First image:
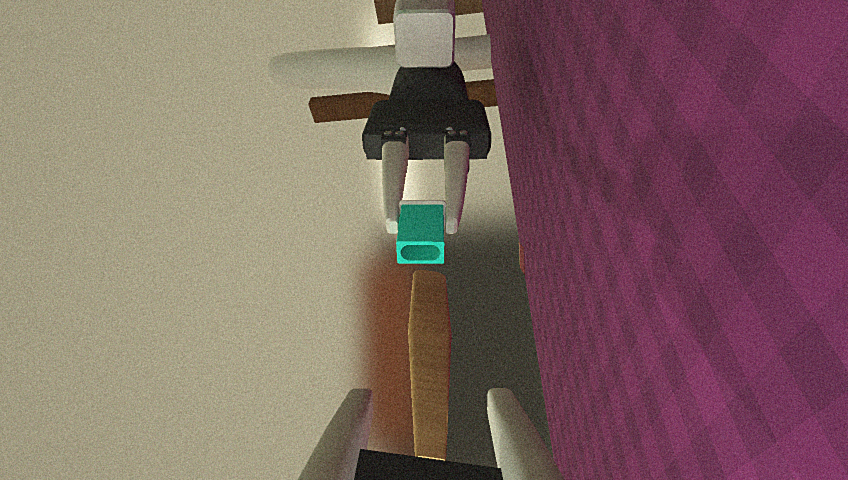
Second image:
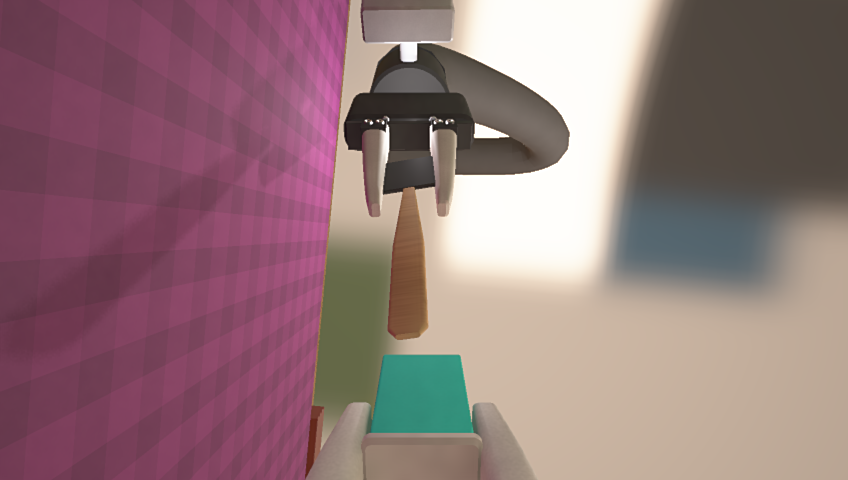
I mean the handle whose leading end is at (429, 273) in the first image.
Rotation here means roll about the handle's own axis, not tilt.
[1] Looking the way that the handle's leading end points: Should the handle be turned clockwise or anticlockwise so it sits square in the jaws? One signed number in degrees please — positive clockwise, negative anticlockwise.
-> -9.5
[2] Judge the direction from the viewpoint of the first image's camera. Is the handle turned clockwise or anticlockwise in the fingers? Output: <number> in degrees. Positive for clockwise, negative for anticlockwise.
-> 9.5
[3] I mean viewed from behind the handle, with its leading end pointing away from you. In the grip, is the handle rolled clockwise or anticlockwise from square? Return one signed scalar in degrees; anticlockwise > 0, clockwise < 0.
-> -9.5
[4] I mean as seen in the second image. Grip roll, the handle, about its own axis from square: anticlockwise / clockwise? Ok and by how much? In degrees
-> 9.5 deg anticlockwise
